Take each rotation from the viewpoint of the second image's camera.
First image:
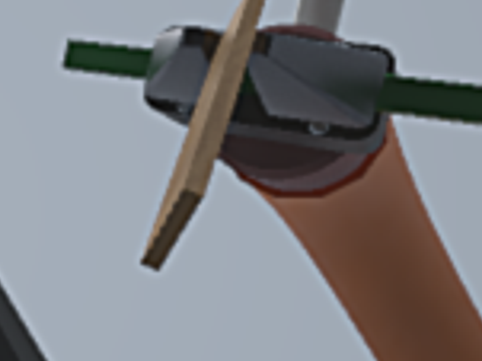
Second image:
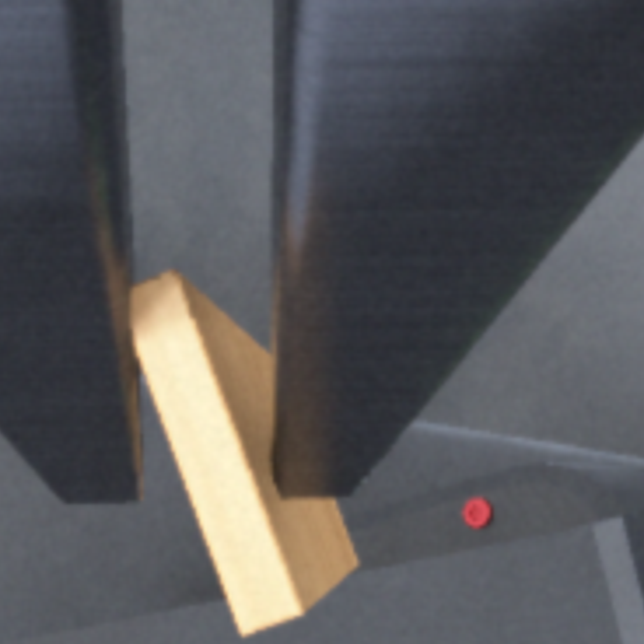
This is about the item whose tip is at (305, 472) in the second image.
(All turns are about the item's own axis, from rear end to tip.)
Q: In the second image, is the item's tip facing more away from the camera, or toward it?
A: away
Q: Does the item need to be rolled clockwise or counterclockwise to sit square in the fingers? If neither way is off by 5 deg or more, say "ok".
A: clockwise
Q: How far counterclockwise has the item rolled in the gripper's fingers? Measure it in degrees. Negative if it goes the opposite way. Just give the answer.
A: +19
